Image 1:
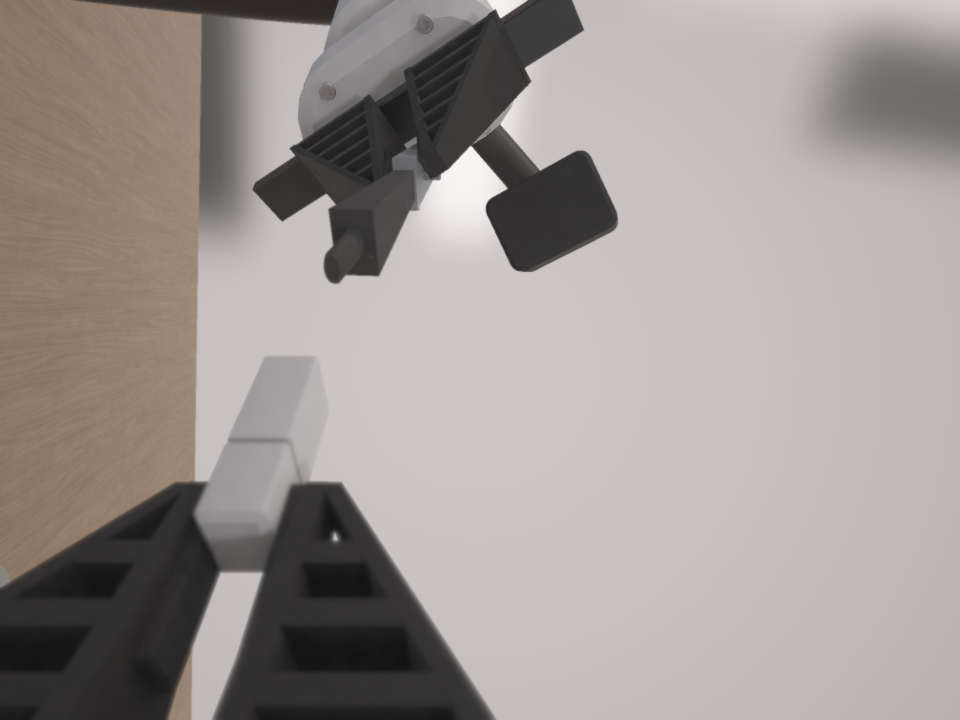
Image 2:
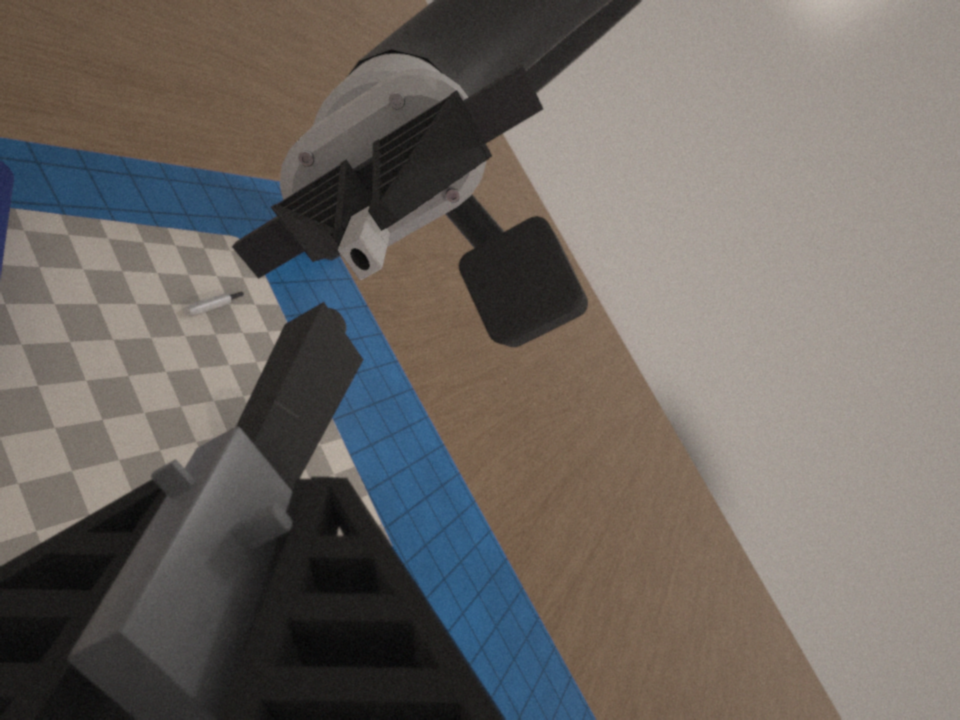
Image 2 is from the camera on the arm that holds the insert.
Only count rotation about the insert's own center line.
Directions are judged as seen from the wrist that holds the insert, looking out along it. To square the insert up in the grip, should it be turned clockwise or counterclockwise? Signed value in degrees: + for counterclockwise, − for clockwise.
-29.9
